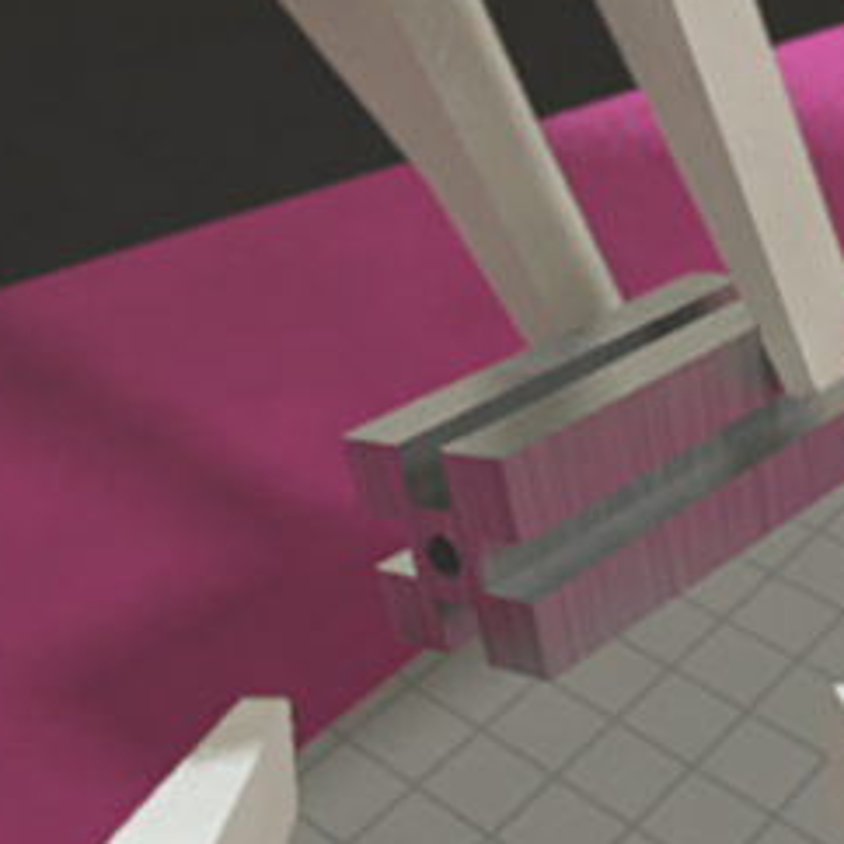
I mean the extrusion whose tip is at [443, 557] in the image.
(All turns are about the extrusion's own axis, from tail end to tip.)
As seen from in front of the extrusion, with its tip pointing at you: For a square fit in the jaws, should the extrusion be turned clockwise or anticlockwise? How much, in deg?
23 degrees anticlockwise
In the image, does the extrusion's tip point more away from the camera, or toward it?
toward
